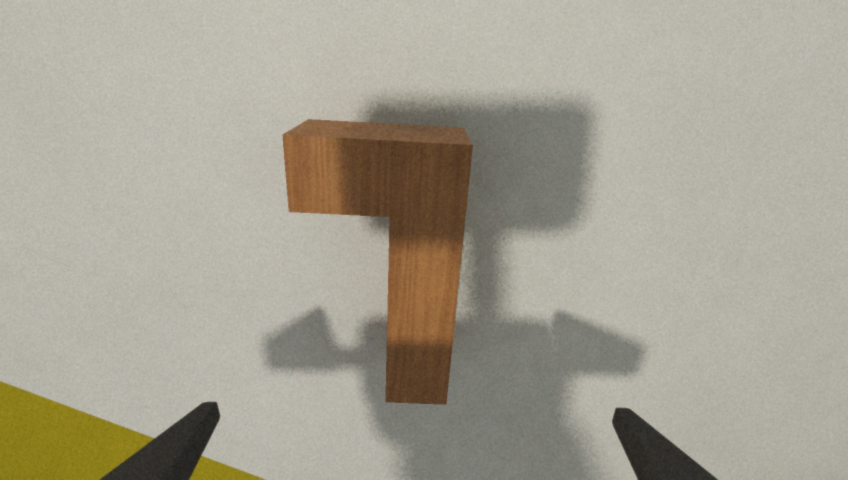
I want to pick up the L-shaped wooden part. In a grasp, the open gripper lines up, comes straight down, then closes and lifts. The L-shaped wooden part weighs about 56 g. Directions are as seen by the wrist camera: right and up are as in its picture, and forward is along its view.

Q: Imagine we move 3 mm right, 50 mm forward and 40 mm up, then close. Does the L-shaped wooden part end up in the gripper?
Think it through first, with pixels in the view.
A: Open fingertips: [297, 238] and [558, 243]
Their height above the table: 18 mm
Way in: clear.
The fingers overlap it by 12 mm from their tips.
Width at the pads: 23 mm
Once gripped, the pads press on it head-on.
Weight: about 56 g
Center of mass: [406, 247], 8 mm horizontally from the middle of where it's gripped
The pads can hold that.
Answer: Yes
